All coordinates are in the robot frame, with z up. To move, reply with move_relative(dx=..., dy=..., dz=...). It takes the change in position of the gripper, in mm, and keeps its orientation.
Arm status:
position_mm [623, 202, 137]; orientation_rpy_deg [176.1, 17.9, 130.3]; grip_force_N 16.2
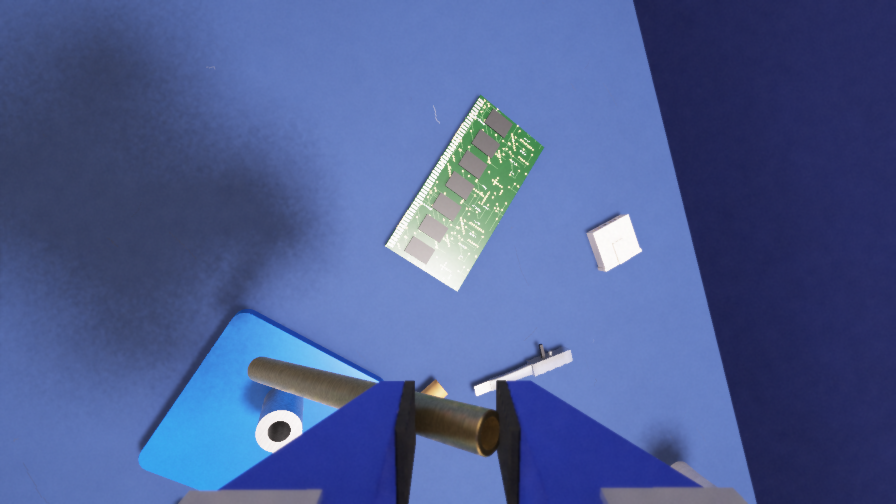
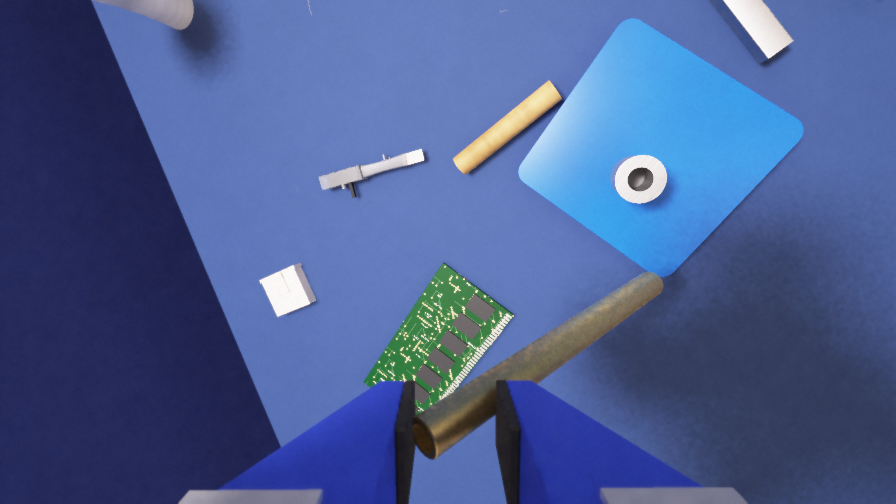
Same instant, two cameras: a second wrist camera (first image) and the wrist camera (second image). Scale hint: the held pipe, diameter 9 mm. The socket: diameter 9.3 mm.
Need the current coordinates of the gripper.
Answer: [623, 202, 137]
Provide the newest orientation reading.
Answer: [176.1, 17.9, 130.3]
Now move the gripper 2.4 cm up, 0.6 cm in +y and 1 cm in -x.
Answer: move_relative(dx=-10, dy=6, dz=24)
